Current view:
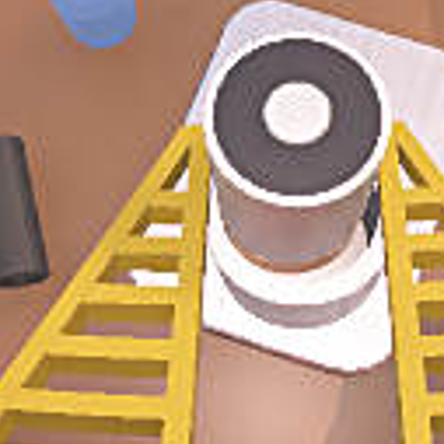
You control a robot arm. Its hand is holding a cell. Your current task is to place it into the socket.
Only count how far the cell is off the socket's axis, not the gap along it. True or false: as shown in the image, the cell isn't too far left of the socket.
False
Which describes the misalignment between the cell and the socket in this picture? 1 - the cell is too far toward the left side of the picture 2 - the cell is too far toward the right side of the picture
1
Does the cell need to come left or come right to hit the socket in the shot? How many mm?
Right, 2.0 mm
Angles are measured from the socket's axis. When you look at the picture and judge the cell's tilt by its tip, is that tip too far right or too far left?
The tip is too far left.
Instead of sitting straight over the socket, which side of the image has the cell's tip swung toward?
Left
